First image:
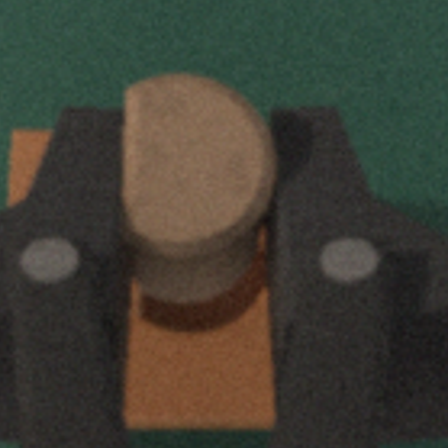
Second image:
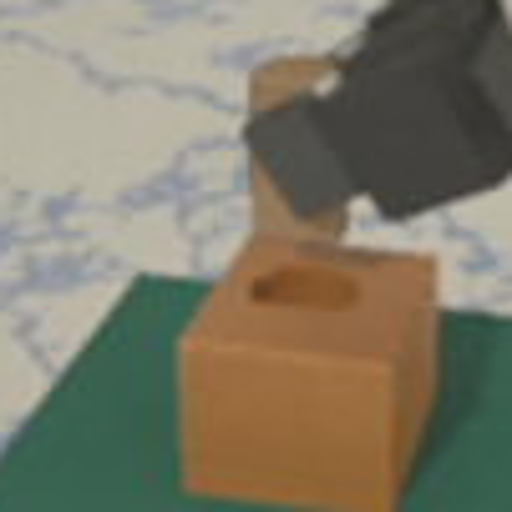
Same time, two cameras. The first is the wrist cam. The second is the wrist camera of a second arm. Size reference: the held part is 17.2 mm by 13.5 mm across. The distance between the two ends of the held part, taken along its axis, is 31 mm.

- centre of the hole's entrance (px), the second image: (305, 289)
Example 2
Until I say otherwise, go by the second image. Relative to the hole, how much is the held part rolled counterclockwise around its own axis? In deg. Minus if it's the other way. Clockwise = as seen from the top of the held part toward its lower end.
0
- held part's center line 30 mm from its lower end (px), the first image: (179, 162)
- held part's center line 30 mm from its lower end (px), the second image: (299, 74)
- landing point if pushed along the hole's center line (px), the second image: (300, 291)
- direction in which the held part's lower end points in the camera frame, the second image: [-0.06, 0.89, 0.44]
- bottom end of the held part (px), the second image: (300, 233)
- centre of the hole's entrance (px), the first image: (191, 254)
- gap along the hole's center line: 11.6 mm
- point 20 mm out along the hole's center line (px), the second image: (305, 188)
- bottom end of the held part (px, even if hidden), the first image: (183, 230)
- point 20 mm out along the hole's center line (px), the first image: (190, 221)
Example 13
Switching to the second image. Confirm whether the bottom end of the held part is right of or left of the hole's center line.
left
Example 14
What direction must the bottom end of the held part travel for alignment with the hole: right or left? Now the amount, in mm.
right, 0.9 mm
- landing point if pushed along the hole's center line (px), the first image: (184, 249)
